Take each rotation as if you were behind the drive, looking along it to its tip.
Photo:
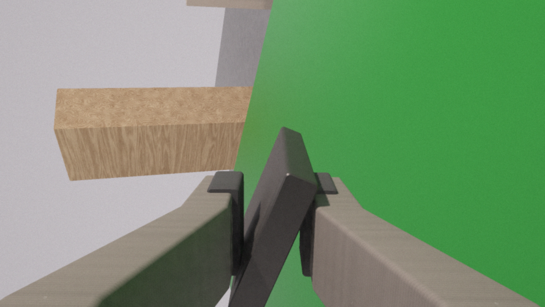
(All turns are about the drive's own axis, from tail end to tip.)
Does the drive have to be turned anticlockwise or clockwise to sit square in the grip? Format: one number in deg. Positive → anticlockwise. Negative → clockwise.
+22
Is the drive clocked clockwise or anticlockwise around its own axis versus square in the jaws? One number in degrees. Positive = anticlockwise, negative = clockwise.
-22
